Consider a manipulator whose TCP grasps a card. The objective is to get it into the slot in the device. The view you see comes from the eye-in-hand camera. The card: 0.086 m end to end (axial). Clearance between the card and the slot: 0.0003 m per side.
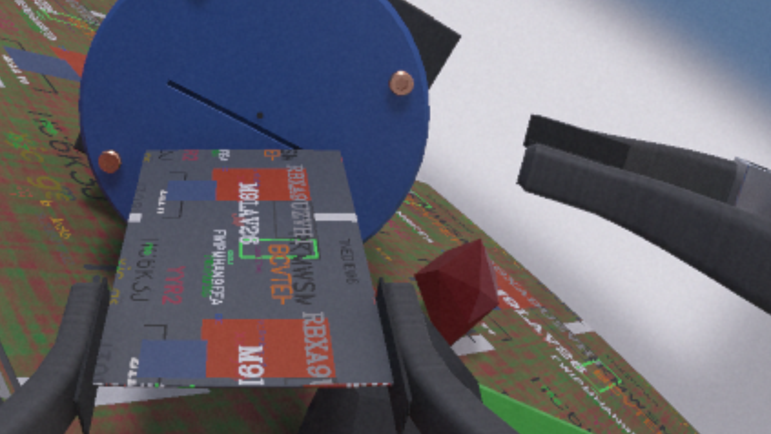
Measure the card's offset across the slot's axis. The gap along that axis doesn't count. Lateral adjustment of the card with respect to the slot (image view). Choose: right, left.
Right
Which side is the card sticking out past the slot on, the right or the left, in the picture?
left
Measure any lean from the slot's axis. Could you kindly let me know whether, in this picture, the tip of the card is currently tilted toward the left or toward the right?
The tip is tilted toward the left.
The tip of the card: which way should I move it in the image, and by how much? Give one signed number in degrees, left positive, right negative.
-7°
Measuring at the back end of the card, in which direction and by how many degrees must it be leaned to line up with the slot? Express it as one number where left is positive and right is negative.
+7°
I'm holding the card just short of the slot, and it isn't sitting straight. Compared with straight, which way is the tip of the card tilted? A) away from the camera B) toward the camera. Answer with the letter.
B
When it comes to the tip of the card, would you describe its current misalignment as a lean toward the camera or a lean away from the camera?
Toward
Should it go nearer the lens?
Yes
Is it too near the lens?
No
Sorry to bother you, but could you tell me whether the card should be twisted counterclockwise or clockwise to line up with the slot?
Clockwise
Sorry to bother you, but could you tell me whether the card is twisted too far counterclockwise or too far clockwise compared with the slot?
Counterclockwise
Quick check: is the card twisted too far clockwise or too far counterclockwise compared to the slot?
counterclockwise
